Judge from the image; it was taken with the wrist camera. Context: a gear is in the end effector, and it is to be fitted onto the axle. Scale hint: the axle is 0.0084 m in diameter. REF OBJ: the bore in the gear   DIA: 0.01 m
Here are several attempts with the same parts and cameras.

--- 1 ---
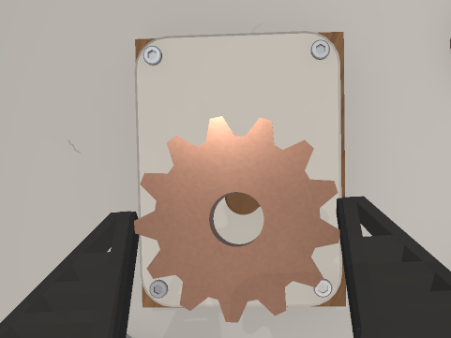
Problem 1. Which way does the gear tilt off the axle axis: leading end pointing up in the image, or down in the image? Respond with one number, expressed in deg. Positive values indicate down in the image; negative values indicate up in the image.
1
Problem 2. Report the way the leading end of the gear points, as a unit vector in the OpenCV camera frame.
[0.07, -0.03, 1.00]

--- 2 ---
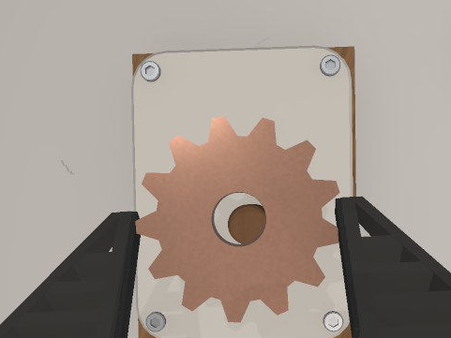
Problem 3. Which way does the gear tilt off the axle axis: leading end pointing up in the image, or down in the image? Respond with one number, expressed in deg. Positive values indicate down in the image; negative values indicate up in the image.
0
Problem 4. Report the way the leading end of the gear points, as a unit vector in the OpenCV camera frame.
[0.03, -0.03, 1.00]

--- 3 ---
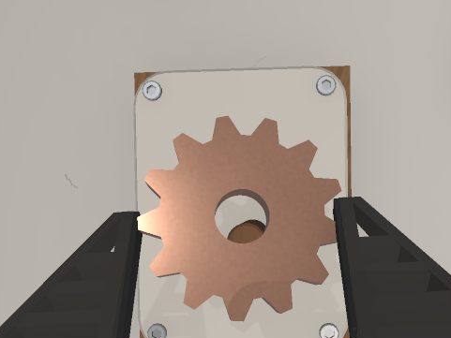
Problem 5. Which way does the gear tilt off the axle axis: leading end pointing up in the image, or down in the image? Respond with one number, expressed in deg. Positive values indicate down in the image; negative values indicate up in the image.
8
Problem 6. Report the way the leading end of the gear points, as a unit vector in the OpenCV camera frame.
[-0.04, 0.11, 0.99]

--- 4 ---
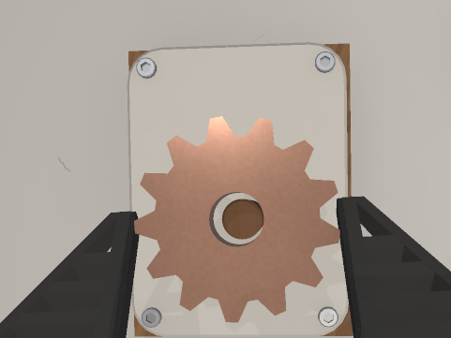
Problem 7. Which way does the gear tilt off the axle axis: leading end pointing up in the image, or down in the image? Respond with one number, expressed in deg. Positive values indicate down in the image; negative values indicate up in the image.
0
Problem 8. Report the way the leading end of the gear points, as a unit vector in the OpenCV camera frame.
[0.07, -0.03, 1.00]

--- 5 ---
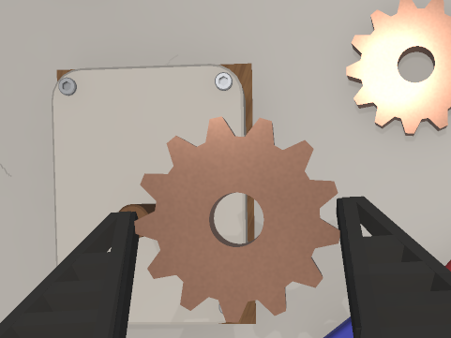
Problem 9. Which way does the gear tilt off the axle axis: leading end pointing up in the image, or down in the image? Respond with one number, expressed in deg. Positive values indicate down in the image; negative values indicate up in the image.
-1
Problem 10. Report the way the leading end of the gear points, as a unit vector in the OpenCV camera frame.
[0.09, -0.05, 0.99]
